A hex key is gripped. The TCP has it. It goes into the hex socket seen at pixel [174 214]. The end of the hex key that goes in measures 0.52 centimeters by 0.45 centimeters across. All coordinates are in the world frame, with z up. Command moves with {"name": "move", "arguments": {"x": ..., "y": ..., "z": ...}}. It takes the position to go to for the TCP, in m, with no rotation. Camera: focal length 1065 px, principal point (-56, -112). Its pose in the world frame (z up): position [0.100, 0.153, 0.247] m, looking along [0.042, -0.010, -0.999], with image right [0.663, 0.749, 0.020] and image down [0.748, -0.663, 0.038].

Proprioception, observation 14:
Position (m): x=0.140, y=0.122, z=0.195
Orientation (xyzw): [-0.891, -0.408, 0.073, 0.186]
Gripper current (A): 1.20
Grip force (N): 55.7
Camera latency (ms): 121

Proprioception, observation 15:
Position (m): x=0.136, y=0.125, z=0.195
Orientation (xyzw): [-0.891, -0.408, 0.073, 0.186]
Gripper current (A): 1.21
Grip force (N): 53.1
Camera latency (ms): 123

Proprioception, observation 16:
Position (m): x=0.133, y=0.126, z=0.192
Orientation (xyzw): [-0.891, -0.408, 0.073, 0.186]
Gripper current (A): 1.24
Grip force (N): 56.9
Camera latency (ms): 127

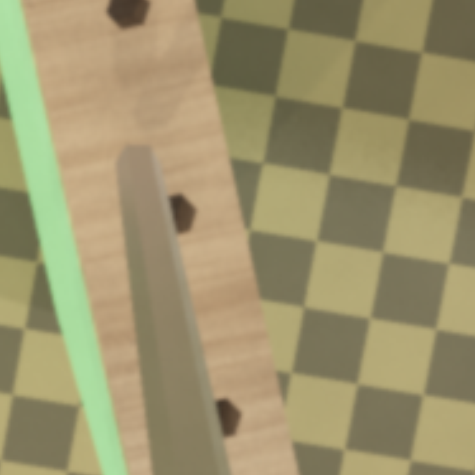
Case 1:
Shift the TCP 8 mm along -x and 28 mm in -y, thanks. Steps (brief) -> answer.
Now at x=0.133, y=0.126, z=0.192
Move by x=-0.008, y=-0.028, z=0.000
x: 0.133 - 0.008 = 0.125
y: 0.126 - 0.028 = 0.098
z: 0.192 + 0.000 = 0.192
Answer: {"name": "move", "arguments": {"x": 0.125, "y": 0.098, "z": 0.192}}
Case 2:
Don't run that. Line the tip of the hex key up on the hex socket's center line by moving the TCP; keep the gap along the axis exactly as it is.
{"name": "move", "arguments": {"x": 0.142, "y": 0.125, "z": 0.192}}
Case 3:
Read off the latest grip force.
56.9 N
